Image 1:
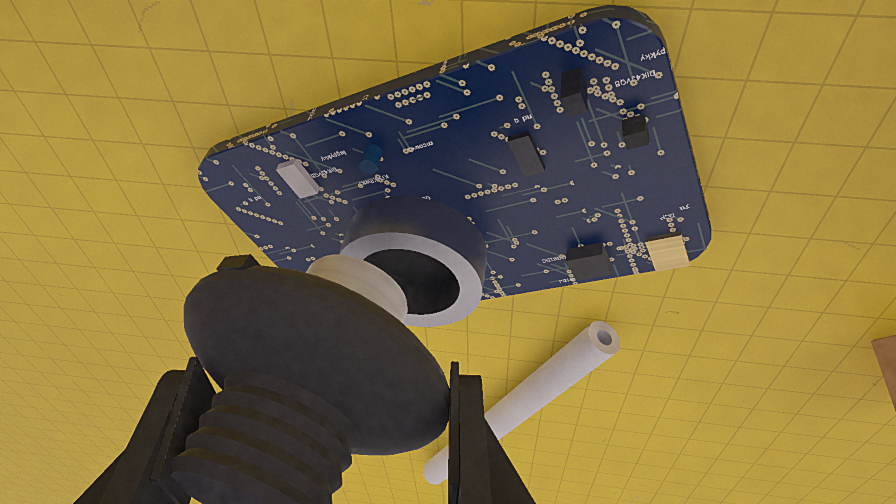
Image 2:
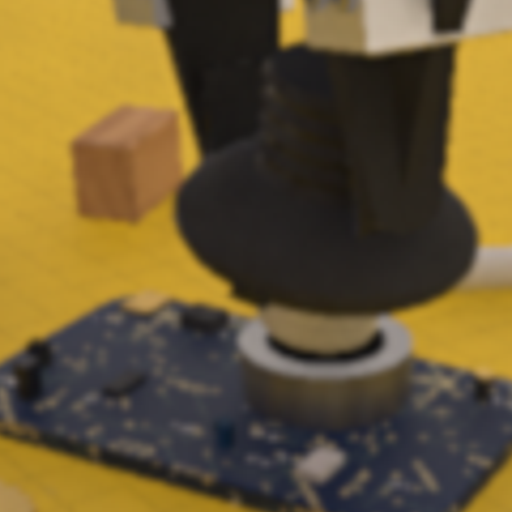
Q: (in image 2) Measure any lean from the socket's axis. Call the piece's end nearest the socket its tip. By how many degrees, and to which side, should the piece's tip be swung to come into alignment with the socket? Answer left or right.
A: 6 degrees, right
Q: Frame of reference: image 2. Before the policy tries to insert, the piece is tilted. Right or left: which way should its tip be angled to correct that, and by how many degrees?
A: Right, 6 degrees
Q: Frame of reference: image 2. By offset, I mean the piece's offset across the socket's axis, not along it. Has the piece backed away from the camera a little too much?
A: No
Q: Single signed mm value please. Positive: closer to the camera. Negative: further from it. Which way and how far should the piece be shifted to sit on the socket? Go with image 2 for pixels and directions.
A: -12.0
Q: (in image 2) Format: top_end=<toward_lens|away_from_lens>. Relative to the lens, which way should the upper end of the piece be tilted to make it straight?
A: top_end=away_from_lens
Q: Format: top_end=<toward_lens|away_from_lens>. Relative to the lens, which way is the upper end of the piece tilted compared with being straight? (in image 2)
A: top_end=toward_lens
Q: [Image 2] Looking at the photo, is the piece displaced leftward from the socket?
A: Yes
